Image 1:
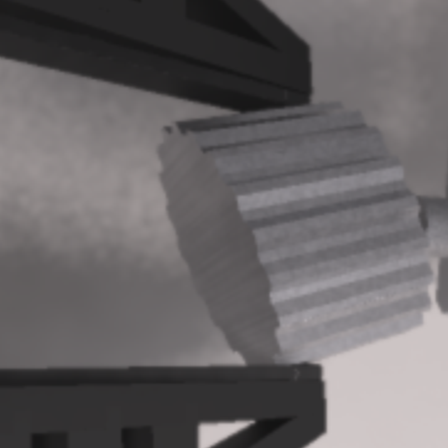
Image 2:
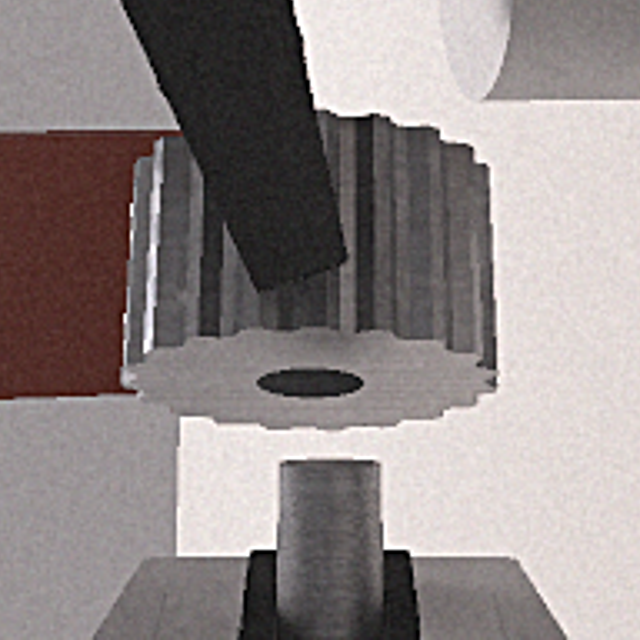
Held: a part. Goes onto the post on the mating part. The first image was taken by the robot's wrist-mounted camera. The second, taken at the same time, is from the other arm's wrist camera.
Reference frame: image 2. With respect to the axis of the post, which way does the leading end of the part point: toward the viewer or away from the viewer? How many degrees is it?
Toward, 17.8 degrees

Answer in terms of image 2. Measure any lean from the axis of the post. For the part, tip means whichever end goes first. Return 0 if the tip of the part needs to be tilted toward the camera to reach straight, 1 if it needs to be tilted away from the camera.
1

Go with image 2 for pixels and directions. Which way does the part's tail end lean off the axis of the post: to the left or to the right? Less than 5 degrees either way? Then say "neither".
neither

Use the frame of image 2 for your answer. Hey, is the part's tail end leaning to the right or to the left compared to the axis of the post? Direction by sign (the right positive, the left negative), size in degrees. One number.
0.2

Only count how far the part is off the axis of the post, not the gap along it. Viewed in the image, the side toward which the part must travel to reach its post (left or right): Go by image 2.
Right

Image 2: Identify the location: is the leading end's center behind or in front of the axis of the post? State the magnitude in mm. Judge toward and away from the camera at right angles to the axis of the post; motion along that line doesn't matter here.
0.0 mm
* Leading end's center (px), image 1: (370, 220)
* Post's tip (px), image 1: (415, 225)
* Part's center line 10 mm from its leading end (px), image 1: (258, 245)
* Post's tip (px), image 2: (329, 463)
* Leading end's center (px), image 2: (310, 383)
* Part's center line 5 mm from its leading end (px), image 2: (311, 304)
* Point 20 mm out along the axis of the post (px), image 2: (329, 133)
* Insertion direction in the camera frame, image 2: [0.00, 0.97, -0.24]
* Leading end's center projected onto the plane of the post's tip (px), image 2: (310, 463)
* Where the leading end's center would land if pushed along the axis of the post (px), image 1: (420, 223)
